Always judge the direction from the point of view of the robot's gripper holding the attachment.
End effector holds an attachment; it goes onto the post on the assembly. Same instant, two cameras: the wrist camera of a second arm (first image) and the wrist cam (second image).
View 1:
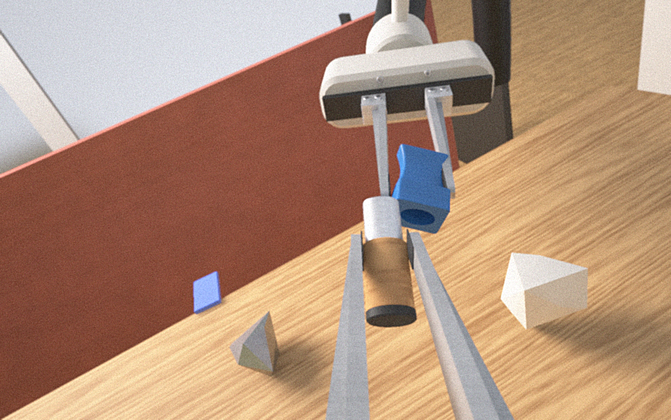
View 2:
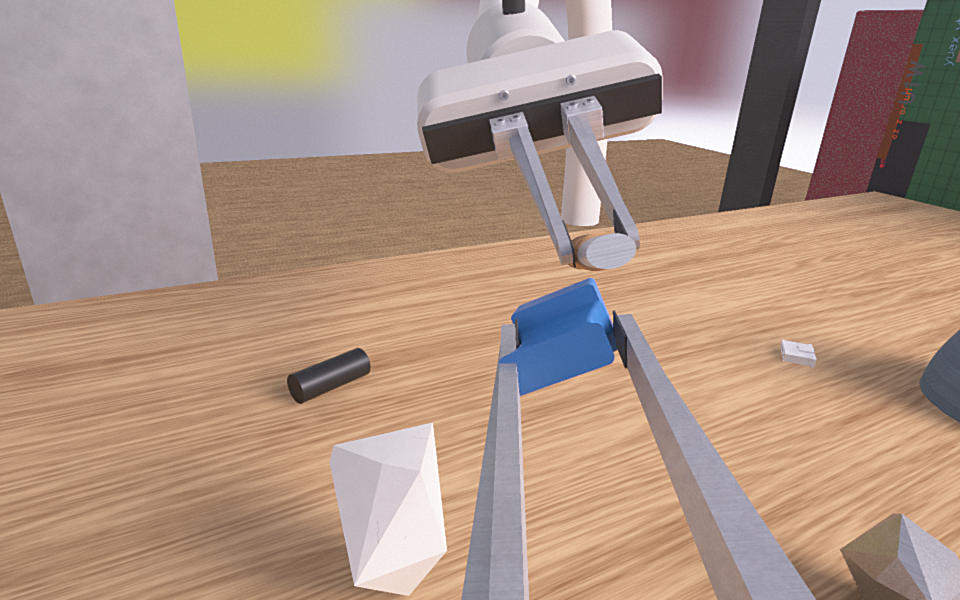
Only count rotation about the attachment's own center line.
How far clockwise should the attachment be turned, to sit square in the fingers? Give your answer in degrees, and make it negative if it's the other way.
+18

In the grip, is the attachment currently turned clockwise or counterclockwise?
counterclockwise
